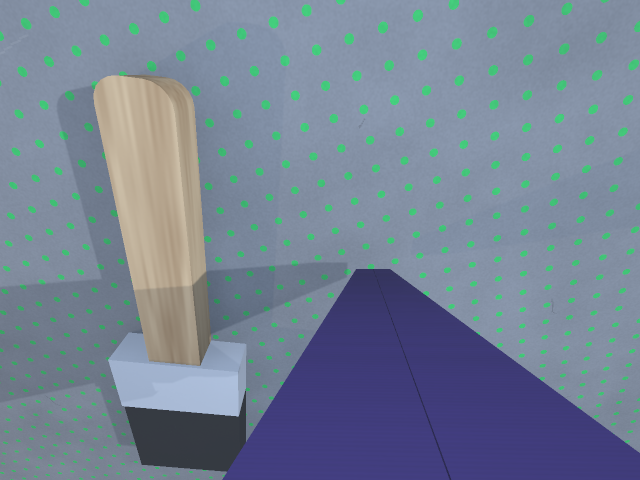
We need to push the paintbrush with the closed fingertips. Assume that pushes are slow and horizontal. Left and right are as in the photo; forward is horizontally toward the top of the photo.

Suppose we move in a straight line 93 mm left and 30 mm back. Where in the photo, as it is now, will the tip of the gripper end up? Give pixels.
(105, 340)

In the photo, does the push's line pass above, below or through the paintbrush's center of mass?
Above it

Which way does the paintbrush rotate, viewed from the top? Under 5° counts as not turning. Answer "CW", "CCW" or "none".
CCW

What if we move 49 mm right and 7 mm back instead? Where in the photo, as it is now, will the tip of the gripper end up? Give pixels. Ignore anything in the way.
(526, 294)
